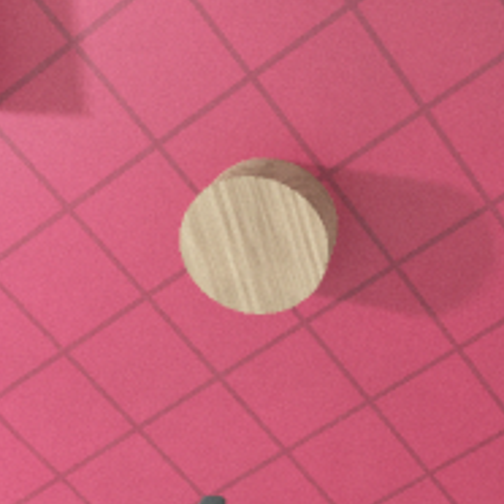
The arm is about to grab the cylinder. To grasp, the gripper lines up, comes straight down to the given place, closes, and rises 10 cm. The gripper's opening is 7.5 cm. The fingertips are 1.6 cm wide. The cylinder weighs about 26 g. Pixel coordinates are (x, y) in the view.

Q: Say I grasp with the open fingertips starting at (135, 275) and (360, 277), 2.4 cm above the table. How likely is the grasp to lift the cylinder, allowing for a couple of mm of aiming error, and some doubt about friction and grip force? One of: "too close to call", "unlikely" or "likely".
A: too close to call
